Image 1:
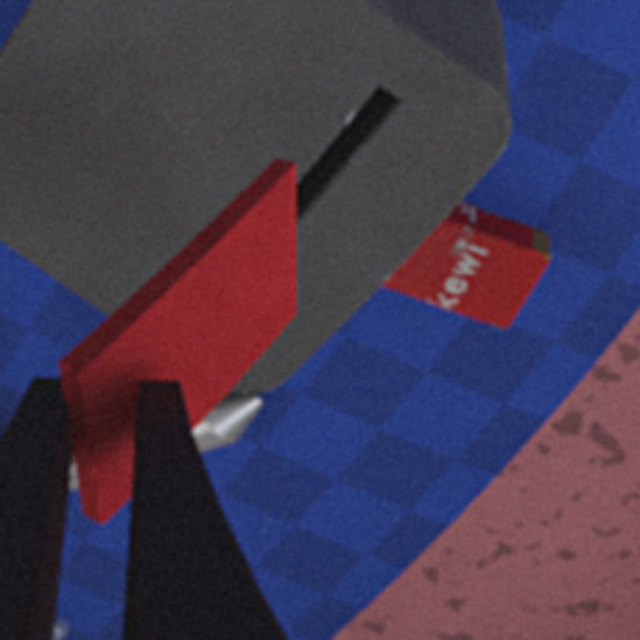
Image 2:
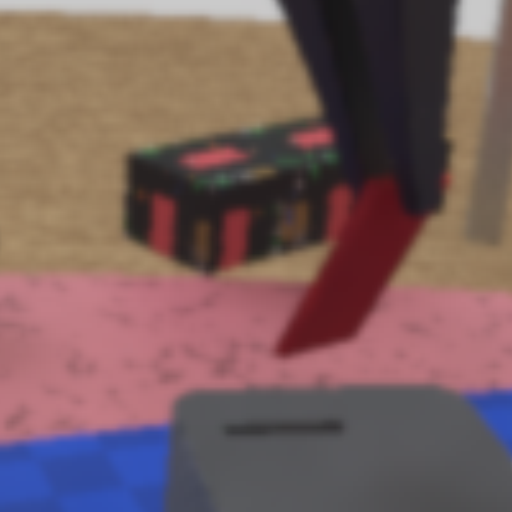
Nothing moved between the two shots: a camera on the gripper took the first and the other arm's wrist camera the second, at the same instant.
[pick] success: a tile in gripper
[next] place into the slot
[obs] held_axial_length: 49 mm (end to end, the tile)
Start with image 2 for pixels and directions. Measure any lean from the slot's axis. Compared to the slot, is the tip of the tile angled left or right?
Left.
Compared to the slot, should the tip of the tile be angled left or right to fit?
Right.
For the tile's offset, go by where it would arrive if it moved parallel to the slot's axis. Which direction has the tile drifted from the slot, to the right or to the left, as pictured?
It has drifted to the right.
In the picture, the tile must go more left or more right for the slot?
More left
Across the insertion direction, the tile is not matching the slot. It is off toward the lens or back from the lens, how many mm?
Toward the lens, 1.1 mm.
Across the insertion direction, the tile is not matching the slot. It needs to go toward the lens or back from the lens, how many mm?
Back from the lens, 1.1 mm.
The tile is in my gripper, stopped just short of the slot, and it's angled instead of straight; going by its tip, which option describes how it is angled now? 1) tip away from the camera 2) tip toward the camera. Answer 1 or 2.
1
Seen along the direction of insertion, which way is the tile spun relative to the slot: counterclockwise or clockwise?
It's spun counterclockwise.
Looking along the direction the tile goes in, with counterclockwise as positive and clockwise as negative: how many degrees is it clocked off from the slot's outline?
33°
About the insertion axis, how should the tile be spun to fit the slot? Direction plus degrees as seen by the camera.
CW 33°
